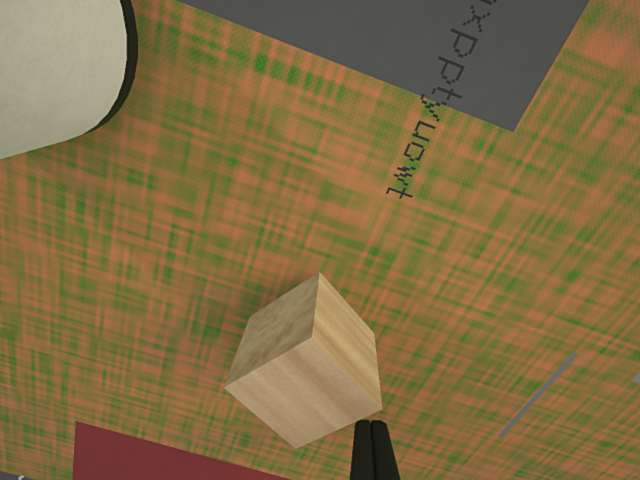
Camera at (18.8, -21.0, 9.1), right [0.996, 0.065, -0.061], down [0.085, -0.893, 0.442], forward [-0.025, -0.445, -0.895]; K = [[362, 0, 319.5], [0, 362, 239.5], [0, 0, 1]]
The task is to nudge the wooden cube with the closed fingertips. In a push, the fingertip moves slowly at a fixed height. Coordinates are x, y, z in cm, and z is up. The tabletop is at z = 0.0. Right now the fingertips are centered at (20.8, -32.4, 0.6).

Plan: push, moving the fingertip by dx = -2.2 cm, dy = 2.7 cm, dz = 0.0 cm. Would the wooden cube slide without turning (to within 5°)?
No.
